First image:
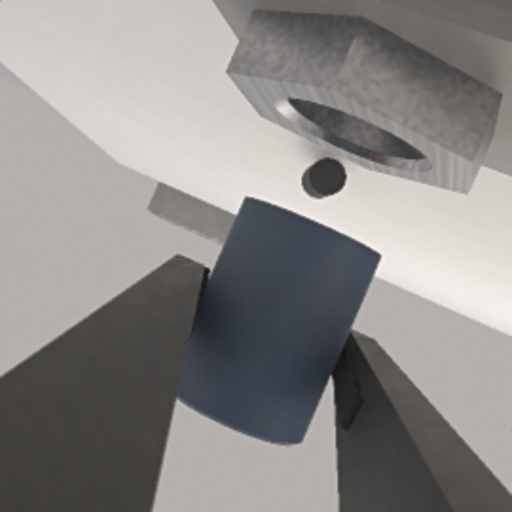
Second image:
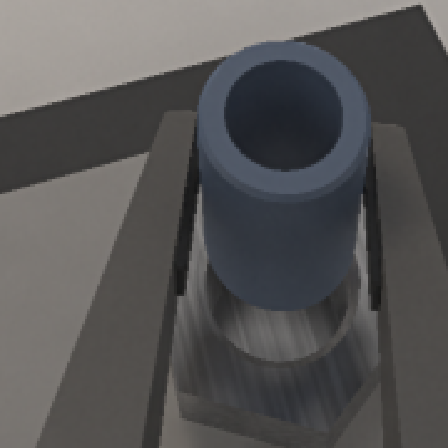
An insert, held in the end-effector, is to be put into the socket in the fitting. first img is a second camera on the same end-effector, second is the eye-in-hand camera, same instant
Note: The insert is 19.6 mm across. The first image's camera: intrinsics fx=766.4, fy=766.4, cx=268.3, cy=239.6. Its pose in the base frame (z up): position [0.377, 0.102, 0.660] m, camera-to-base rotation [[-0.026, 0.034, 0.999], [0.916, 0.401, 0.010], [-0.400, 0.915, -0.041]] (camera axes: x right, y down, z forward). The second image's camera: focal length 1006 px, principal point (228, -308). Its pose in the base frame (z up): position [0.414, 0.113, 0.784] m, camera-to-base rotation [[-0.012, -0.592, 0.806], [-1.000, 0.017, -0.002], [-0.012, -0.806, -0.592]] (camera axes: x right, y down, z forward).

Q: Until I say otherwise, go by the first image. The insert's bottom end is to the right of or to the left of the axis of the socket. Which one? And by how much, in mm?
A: 0 mm
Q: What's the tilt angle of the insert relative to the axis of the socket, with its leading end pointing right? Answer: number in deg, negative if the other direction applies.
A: 0
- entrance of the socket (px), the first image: (352, 136)
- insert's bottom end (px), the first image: (313, 227)
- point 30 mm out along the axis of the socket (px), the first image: (261, 345)
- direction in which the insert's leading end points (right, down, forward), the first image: [0.40, -0.92, 0.04]
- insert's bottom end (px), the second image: (279, 228)
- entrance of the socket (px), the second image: (277, 275)
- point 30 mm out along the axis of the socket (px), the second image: (282, 158)
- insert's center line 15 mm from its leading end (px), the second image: (281, 166)
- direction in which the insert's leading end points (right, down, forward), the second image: [0.01, 0.81, 0.59]
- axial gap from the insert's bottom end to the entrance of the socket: 13 mm
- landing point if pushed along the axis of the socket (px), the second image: (277, 275)
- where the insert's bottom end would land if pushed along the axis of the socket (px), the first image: (352, 136)
